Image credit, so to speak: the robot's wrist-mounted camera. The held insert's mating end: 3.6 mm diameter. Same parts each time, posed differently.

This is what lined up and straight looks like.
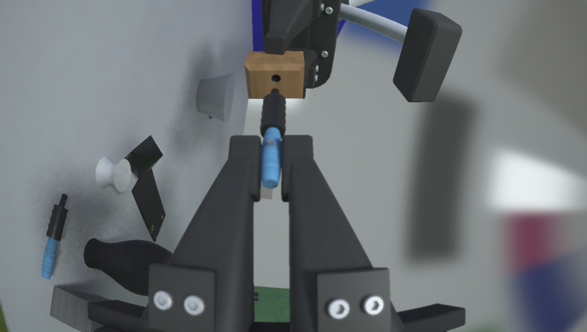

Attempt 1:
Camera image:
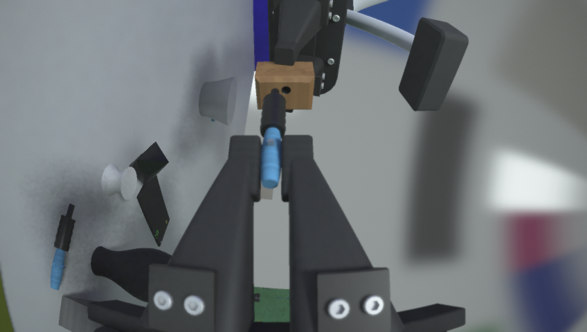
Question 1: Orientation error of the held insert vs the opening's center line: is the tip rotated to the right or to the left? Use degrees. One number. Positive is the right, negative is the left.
0
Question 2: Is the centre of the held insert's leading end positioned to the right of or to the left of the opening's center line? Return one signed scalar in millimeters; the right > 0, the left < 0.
-5
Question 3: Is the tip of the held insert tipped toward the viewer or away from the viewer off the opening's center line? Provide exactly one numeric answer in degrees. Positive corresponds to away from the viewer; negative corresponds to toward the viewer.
0
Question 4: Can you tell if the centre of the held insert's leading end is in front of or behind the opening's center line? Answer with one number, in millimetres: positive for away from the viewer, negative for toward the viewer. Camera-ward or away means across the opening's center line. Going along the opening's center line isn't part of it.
-4
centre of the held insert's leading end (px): [275, 91]
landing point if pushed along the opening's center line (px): [275, 82]

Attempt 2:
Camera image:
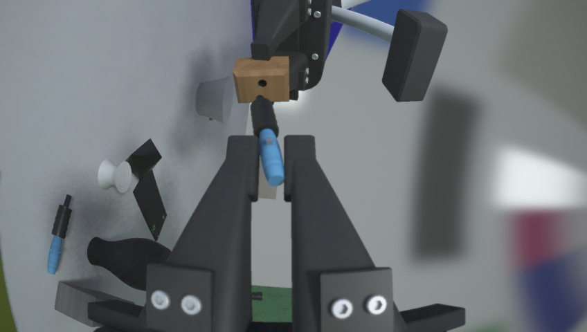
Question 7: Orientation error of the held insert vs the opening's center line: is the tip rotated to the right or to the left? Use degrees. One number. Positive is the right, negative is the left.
-9
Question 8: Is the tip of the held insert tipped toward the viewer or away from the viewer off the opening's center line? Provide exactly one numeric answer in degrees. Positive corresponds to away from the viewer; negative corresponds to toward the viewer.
7
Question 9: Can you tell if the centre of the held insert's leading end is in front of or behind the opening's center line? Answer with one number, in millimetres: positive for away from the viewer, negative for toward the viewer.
-2
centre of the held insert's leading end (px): [259, 98]
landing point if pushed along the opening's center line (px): [262, 79]

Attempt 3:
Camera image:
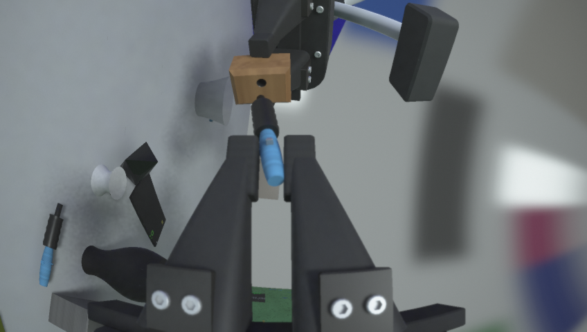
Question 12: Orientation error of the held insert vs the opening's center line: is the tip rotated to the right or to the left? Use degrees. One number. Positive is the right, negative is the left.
-9
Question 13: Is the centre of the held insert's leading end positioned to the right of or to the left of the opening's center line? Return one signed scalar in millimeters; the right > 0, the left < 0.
1
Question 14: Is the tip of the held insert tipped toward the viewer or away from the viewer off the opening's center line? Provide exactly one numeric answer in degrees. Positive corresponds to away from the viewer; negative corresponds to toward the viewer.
7
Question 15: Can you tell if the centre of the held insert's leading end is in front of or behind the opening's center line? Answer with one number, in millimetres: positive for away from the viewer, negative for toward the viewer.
3
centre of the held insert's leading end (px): [260, 98]
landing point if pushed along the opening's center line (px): [261, 89]

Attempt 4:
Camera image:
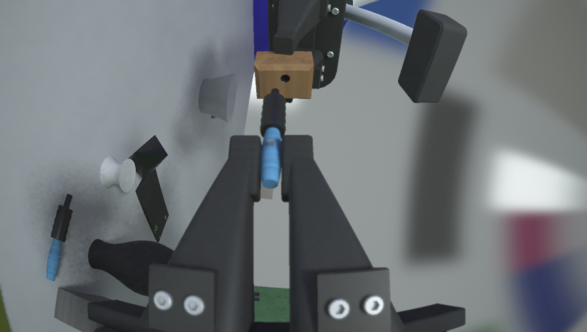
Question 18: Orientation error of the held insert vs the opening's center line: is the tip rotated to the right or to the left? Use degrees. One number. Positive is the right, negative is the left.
0
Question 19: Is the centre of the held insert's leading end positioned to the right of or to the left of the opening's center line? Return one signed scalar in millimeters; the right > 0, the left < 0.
-4
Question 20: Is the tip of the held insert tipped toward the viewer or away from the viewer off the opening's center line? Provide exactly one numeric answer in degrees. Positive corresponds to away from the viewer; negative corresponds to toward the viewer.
0
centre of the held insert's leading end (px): [275, 91]
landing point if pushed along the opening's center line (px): [276, 78]

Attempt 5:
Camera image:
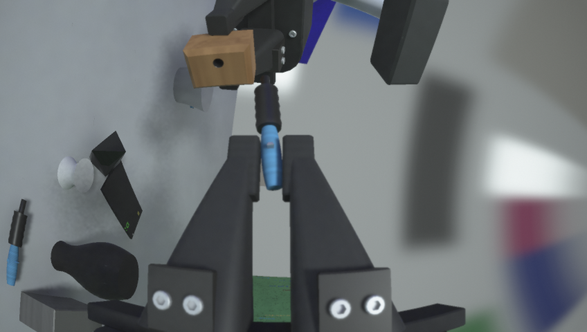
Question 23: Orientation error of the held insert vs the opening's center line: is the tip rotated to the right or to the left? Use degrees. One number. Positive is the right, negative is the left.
-7
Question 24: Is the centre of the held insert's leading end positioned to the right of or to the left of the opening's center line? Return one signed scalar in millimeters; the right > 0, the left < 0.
20
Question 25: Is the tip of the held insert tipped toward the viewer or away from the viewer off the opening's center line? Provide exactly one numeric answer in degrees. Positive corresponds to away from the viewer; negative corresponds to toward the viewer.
-8
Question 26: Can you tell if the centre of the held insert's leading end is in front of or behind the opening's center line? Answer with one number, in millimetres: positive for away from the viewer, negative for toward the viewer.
3
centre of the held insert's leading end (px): [265, 77]
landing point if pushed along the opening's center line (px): [265, 77]
